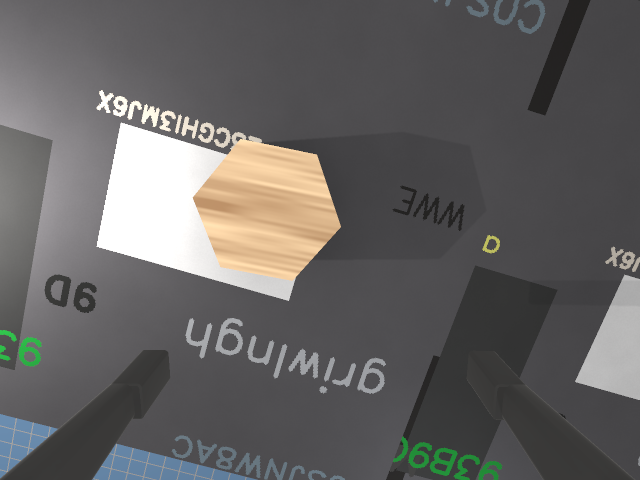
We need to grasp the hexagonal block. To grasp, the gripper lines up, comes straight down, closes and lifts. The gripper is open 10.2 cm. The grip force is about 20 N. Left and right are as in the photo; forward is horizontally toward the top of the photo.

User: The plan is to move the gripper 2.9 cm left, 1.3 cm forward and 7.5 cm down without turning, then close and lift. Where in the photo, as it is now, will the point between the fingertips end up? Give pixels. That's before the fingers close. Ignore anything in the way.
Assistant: (262, 269)

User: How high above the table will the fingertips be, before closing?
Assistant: 0.8 cm

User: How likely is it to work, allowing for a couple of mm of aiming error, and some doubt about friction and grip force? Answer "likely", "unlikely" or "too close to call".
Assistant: unlikely

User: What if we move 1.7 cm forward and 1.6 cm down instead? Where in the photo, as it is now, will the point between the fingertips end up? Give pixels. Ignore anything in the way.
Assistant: (318, 301)
